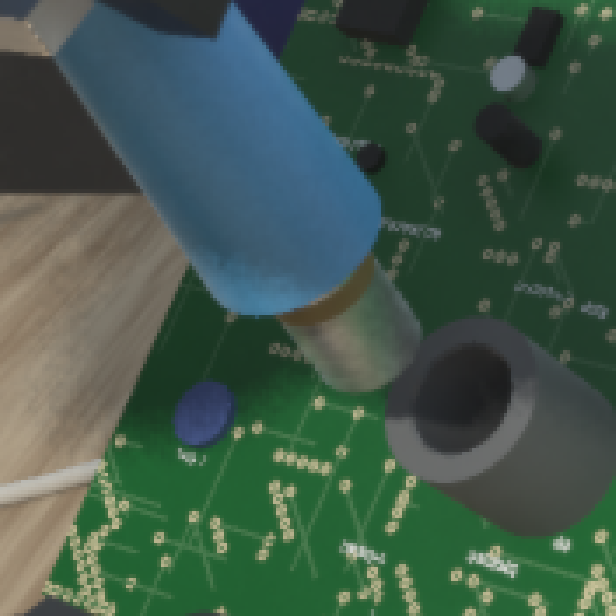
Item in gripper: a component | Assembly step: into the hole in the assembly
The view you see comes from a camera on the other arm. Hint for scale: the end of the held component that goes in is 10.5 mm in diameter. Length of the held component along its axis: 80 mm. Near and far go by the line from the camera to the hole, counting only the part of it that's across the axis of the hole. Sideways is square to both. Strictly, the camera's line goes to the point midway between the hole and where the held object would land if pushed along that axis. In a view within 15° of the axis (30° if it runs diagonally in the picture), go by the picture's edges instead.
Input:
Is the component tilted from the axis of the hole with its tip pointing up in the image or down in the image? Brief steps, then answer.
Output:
Tip at [372, 351]
30 mm back along its center line: [211, 126]
If it were straight, that would be at [163, 211]
The difference has a component of 97.5 px up in the image
At about 11.94 px/mm, that's 97.5 / 11.94 = 8.2 mm
Its back end leans asin(8.2 / 30) = 16° that way, so its tip points down in the image
Answer: Down
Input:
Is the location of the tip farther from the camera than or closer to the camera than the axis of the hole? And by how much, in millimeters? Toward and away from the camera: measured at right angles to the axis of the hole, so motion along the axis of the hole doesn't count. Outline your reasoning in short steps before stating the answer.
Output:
Tip at [372, 351], hole at [460, 398]
Gap along the axis ≈ 8.7 mm
Pushed straight in, it lands at [424, 386]
Its miss has a component of 37.0 px farther from the camera
Scale that way ≈ 7.88 px/mm
Offset = 37.0 / 7.88 = 4.7 mm
Answer: Farther, 4.7 mm
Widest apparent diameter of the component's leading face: 106 px
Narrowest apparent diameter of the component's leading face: 68 px
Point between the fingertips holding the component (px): [113, 6]
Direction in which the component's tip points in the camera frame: [0.29, 0.57, 0.77]
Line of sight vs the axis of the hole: 41°
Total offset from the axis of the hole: 4.8 mm
